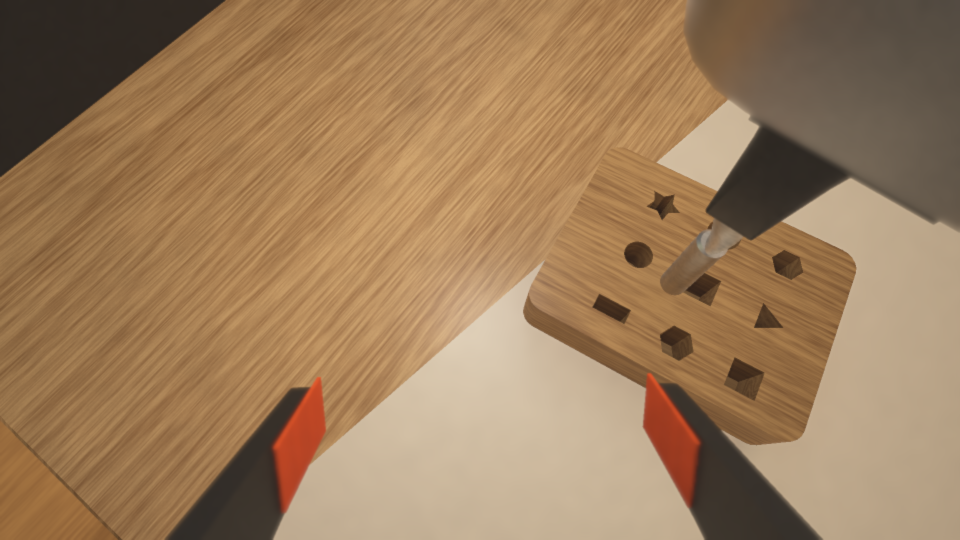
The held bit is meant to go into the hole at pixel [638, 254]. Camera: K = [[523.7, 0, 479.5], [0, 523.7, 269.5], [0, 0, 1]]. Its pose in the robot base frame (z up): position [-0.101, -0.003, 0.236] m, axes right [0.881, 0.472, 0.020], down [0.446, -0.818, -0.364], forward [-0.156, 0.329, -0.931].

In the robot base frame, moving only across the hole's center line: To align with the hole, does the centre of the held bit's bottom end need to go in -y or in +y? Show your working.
Move right ≈ -8.9 mm, along [0.88, 0.47, 0.00]
Move down in the image ≈ -17.0 mm, along [0.47, -0.88, 0.00]
y: -8.9 × 0.47 + -17.0 × -0.88 = 10.8 mm
Answer: +y
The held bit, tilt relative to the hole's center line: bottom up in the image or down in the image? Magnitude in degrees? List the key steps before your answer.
Bottom at [672, 283]
30 mm back along its center line: [701, 254]
If it were straight, that would be at [702, 255]
The difference has a component of 0.7 px up in the image
At about 2.63 px/mm, that's 0.7 / 2.63 = 0.3 mm
Its rear end leans asin(0.3 / 30) = 1° that way, so its bottom points down in the image
Answer: 1° down
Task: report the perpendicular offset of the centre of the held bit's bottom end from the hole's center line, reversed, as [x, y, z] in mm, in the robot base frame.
[-15.9, 10.8, 0.0]
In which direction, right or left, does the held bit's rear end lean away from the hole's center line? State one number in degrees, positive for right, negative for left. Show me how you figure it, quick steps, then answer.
Bottom at [672, 283]
30 mm back along its center line: [701, 254]
If it were straight, that would be at [702, 255]
The difference has a component of 1.3 px left
At about 2.8 px/mm, that's 1.3 / 2.8 = 0.5 mm
Its rear end leans asin(0.5 / 30) = 1° that way, so its bottom points right
Answer: -1
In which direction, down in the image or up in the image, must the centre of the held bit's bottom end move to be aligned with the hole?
Up
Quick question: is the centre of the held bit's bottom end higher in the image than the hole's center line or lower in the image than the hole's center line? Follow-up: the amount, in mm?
17.0 mm lower
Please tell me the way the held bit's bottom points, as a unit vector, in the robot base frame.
[0.02, 0.00, -1.00]
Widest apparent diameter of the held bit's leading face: 22 px
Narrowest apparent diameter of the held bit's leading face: 18 px
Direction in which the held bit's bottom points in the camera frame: [0.00, 0.37, 0.93]
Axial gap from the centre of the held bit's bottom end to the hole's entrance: 9.8 mm
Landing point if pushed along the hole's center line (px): [663, 291]
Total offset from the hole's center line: 19.2 mm
